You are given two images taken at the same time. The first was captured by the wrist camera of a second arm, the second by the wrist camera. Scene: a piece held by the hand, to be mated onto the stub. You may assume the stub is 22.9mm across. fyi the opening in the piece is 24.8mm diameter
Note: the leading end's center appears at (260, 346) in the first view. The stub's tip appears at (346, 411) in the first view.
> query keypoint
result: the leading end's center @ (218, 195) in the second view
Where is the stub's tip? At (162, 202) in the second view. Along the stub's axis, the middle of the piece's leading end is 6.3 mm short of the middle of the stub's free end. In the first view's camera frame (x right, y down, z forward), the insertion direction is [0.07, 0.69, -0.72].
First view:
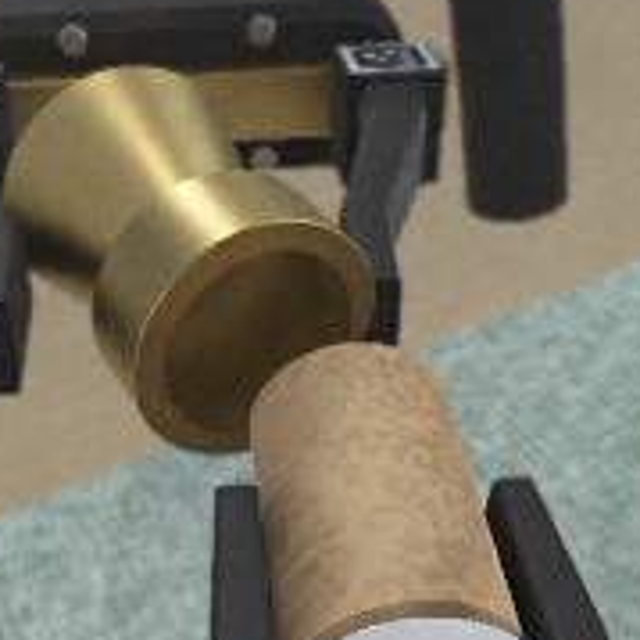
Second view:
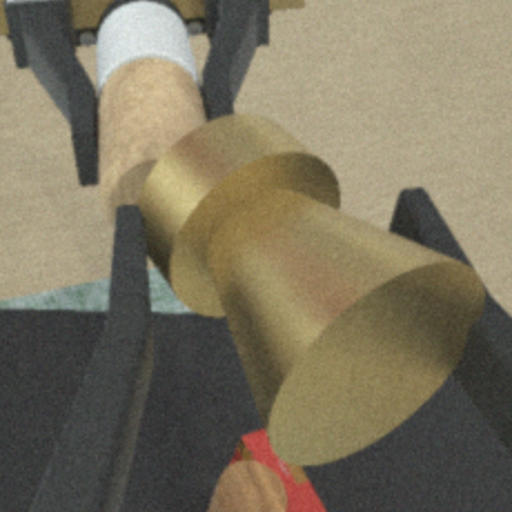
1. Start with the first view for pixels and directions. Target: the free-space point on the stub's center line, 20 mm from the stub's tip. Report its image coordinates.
(323, 309)
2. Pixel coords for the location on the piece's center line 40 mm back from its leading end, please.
(128, 196)
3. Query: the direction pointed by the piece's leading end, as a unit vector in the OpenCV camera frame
[0.44, 0.59, -0.67]
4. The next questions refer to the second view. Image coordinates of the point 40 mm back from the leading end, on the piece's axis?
(370, 358)
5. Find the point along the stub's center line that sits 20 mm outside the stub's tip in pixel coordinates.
(171, 275)
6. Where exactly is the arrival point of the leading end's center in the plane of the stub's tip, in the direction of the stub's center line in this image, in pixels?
(213, 175)
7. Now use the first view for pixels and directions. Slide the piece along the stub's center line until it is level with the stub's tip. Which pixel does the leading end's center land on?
(265, 380)
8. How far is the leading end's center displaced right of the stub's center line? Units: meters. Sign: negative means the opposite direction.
-0.008
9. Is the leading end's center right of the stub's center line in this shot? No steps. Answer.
No
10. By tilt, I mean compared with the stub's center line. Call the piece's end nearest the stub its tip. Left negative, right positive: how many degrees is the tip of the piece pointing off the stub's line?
22°
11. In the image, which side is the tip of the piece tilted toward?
Right
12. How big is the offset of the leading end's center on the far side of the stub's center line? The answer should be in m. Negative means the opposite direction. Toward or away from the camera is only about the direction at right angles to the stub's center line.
-0.007
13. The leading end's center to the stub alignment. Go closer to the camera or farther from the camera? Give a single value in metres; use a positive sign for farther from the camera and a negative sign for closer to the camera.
0.007
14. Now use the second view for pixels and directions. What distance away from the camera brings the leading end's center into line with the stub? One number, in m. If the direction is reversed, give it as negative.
0.004
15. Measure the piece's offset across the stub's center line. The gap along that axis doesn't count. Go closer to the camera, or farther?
Farther.
